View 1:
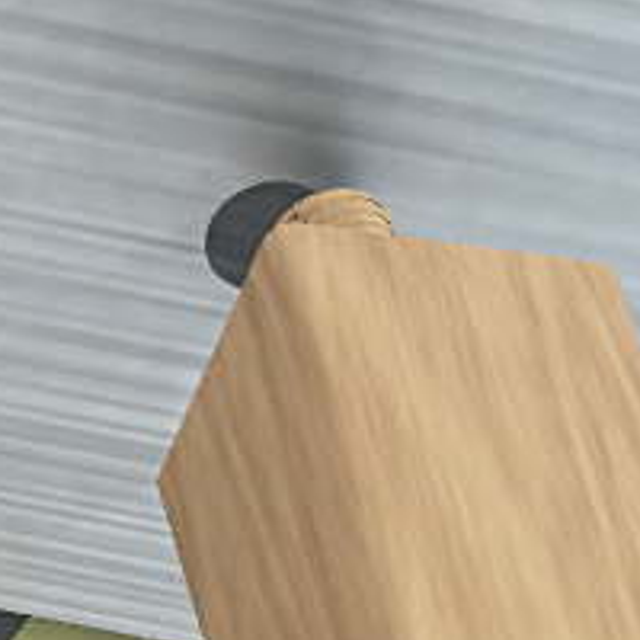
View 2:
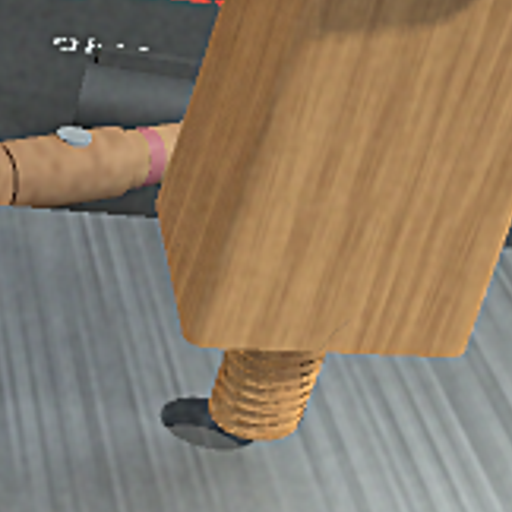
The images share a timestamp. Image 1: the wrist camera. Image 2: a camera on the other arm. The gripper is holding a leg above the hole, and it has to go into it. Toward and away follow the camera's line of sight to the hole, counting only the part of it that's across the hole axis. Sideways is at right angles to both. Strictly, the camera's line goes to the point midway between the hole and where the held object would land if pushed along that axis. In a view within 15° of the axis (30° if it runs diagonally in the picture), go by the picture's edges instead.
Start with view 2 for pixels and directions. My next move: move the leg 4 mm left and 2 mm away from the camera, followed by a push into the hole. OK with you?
Not yet. Swing the leg's rear end 8° away from the camera, pivoting on its tip. Then make that move, and slide it straight in.
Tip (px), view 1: [327, 237]
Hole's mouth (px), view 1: [269, 237]
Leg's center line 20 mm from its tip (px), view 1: [378, 397]
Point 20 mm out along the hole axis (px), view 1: [290, 376]
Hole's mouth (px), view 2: [208, 423]
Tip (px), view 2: [253, 413]
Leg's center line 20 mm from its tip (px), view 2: [306, 261]
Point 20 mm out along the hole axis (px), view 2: [263, 264]
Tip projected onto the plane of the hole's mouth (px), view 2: [242, 442]
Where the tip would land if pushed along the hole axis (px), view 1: [323, 212]
